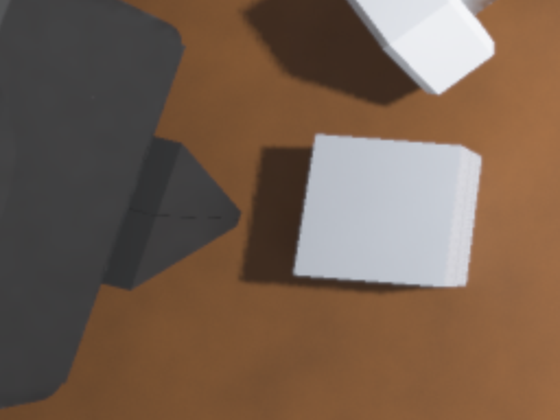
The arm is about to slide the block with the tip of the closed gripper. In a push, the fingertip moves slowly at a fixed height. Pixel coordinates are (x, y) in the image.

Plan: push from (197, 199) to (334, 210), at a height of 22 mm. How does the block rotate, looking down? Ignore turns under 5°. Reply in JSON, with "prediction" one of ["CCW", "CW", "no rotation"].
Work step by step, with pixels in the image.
In the image, it goes mostly right.
The center of mass is at (393, 212). Projected to the push's height, it's at (385, 210).
The push's line passes through the center of mass.
Pushing right, through the center of mass, slides it with almost no turn.
Answer: {"prediction": "no rotation"}
